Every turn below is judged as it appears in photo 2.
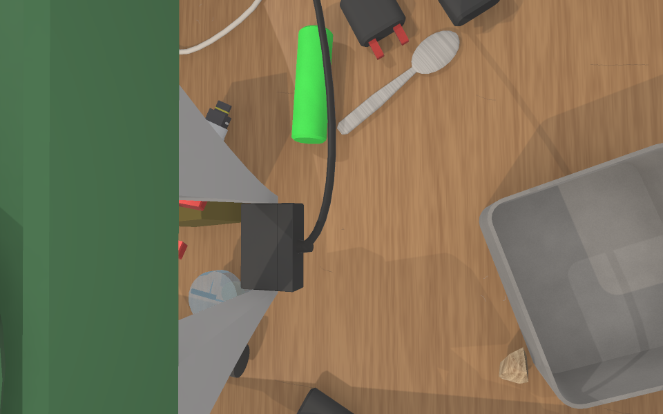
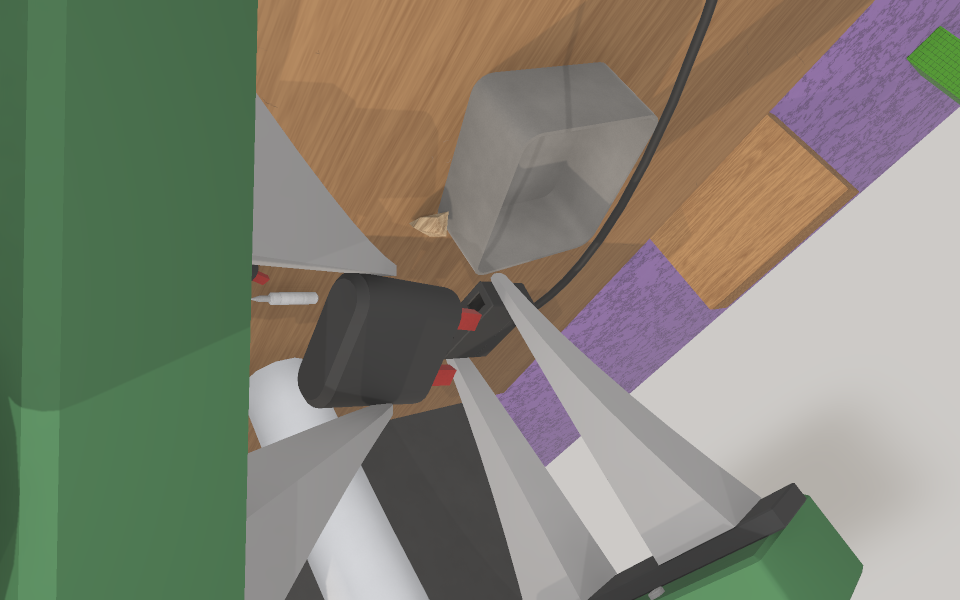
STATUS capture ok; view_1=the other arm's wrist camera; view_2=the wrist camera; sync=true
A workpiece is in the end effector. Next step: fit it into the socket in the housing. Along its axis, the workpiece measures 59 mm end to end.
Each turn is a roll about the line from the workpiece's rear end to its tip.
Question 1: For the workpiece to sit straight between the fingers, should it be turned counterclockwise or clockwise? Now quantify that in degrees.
counterclockwise, 25°

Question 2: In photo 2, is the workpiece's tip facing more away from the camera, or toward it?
away
